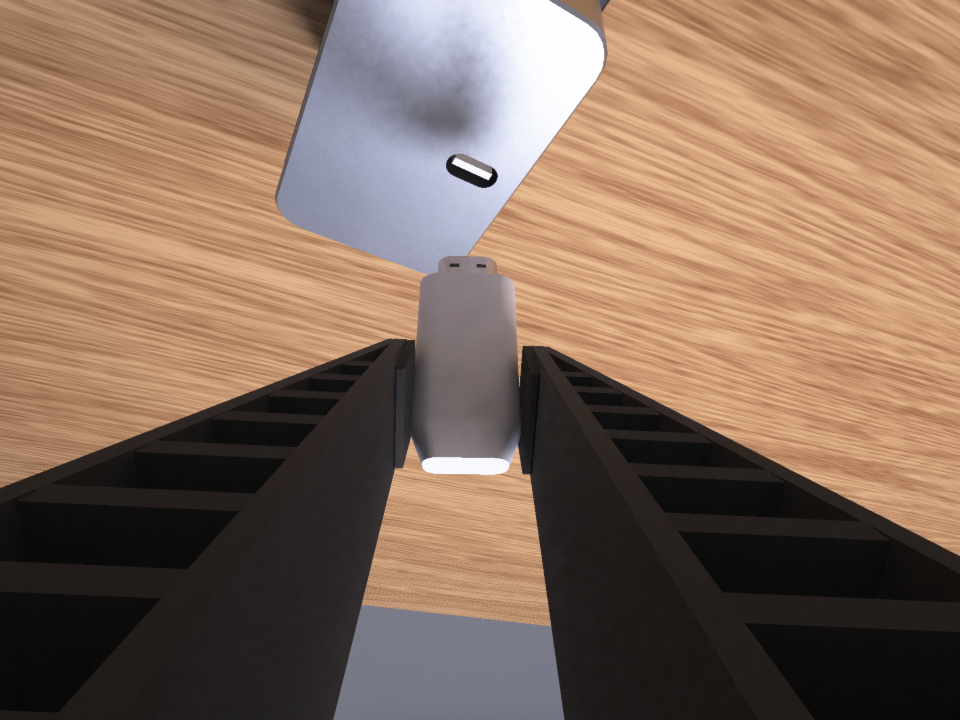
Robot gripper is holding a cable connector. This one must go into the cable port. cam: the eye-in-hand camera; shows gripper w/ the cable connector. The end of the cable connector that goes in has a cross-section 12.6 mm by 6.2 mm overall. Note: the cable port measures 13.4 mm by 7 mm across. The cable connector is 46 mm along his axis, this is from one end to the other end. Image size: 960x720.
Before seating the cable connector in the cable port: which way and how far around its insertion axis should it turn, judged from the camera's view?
clockwise 25°

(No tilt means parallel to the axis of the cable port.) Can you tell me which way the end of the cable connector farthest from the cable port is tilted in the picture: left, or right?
Right
